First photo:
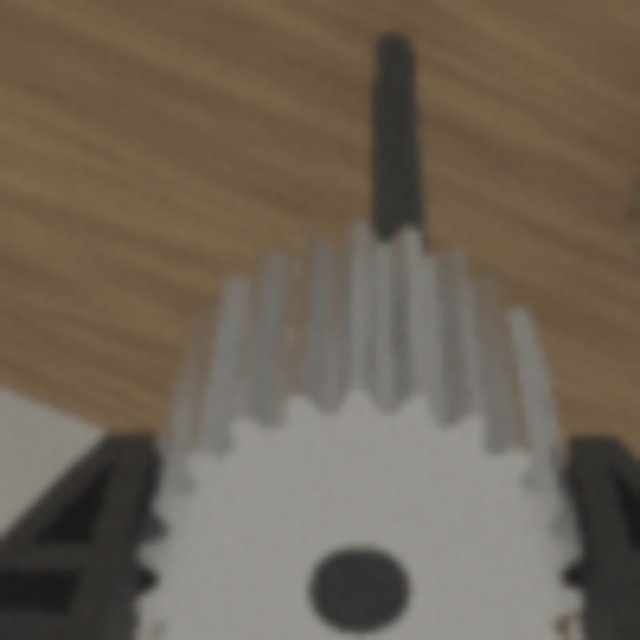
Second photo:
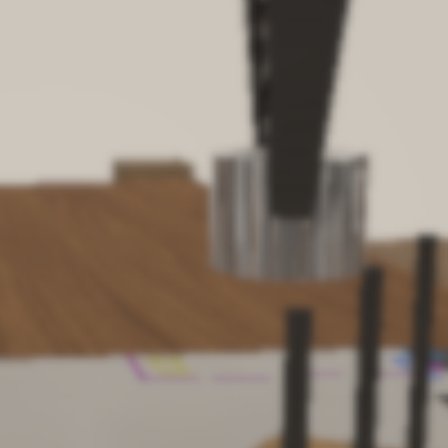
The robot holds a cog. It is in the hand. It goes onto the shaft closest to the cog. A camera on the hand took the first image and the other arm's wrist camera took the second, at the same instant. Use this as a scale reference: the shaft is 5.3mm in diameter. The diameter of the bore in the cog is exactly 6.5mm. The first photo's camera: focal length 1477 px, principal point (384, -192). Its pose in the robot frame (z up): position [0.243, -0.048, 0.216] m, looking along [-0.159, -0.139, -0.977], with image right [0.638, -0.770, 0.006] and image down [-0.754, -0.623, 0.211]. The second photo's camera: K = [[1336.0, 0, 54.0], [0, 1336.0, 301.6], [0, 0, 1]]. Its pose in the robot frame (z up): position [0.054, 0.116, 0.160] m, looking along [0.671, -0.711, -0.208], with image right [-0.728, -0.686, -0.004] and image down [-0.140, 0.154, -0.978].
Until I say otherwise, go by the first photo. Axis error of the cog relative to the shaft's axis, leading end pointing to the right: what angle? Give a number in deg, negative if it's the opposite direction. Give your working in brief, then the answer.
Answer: Leading end at (362, 391)
20 mm back along its center line: (359, 579)
If it were straight, that would be at (359, 579)
The difference has a component of 0.0 px to the left
At about 15.75 px/mm, that's 0.0 / 15.75 = 0.0 mm
Its tail end leans asin(0.0 / 20) = 0° that way
So: 0

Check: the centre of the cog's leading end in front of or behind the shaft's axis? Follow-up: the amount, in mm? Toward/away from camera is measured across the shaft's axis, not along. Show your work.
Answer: The first photo: leading end at (362, 391), shaft at (403, 362)
The second photo: leading end at (286, 266), shaft at (299, 309)
Let g be the gap along the axis, d the offset away from the first photo's camera, and s the offset to the right in the first photo
s ≈ -3.3 mm
In the first photo it looks 2.0 mm out along the axis: 0.54 g + 0.84 d + 0.02 s = 2.0
In the second photo it looks 7.7 mm out along the axis: 0.98 g + 0.03 d + 0.21 s = 7.7
Solving: g = 8.7 mm, d = -3.1 mm
So: 3.1 mm in front
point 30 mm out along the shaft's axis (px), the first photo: (412, 636)
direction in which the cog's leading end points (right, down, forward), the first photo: [-0.01, -0.21, 0.98]
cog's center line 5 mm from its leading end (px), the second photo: (287, 240)
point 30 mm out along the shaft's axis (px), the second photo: (304, 149)
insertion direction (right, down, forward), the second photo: [0.00, 0.98, 0.21]
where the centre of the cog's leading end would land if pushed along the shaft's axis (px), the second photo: (284, 312)
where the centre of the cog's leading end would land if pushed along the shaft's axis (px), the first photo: (363, 328)
